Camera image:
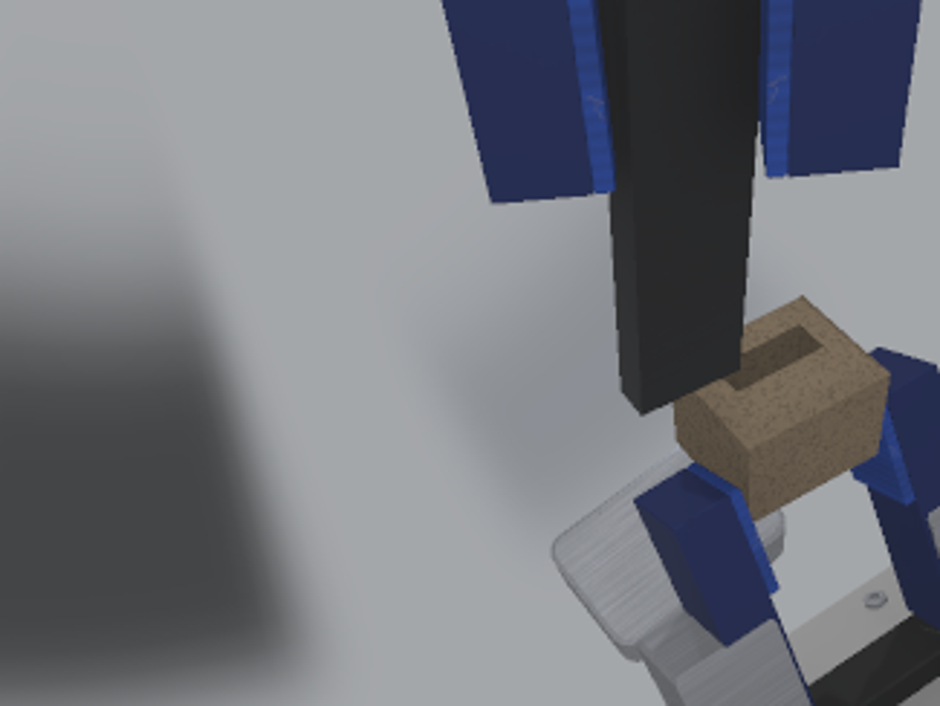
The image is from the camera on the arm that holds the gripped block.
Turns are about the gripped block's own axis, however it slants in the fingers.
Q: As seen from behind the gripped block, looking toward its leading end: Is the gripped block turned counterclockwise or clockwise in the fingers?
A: Counterclockwise
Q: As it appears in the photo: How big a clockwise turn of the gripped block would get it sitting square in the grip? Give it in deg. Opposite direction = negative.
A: 31
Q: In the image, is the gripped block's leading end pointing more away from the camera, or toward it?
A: Away
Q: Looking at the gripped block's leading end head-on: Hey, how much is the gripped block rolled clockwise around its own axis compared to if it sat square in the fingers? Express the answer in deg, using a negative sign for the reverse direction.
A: 31
